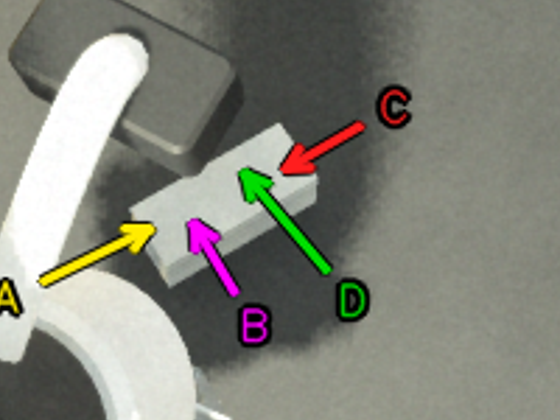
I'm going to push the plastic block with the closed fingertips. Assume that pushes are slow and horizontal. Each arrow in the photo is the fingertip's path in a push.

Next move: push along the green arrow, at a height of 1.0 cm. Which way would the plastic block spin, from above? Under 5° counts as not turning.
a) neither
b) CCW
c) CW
b
